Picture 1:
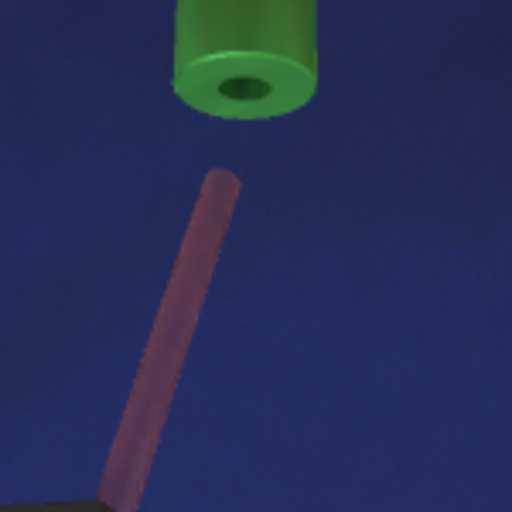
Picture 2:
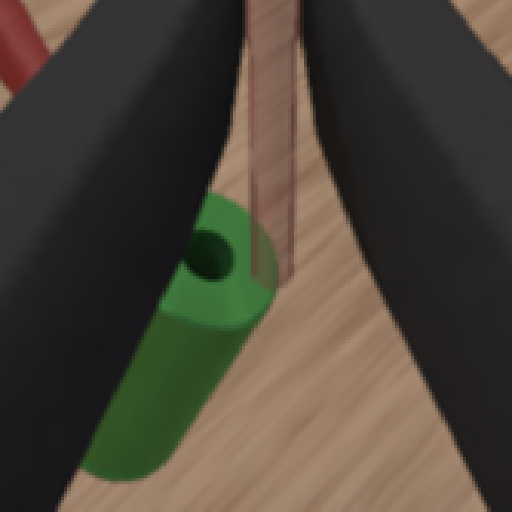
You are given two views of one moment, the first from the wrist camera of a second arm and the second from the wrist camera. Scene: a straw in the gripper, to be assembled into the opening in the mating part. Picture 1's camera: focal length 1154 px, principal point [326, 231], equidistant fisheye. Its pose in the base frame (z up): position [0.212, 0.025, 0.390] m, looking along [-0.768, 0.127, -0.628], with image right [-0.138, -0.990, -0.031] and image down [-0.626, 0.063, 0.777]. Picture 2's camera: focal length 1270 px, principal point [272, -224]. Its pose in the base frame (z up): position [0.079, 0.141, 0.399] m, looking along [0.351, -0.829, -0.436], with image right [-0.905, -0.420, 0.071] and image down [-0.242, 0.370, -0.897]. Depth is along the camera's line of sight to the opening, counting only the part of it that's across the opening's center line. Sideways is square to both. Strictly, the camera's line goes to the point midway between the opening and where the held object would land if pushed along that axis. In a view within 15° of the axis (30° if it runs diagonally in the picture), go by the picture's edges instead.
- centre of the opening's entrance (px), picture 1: [245, 89]
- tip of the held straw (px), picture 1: [223, 180]
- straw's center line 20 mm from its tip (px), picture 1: [177, 317]
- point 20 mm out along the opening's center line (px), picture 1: [243, 250]
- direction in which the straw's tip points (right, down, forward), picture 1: [0.21, -0.78, 0.59]
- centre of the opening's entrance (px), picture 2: [207, 255]
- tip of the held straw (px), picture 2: [272, 271]
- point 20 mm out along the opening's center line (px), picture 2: [275, 140]
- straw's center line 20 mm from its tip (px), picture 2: [272, 142]
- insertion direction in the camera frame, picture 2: [-0.36, 0.77, 0.53]
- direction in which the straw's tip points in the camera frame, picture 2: [0.00, 0.82, 0.58]
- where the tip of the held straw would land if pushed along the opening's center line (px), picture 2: [242, 318]
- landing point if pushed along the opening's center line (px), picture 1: [225, 115]
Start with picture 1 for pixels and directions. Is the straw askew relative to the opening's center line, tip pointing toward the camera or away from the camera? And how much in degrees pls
away, 16°
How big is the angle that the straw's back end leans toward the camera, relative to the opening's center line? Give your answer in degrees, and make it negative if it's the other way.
16
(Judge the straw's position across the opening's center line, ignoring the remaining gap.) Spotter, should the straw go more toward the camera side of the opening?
Yes
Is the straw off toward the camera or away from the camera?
away from the camera
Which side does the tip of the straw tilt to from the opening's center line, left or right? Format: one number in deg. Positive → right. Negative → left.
14
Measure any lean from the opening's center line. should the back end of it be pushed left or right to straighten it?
right
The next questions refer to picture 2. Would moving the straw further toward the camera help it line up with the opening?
No
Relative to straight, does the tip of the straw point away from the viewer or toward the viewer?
away
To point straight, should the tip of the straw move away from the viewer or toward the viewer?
toward
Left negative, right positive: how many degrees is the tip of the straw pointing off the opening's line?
19°
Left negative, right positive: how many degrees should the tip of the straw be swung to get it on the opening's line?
-19°
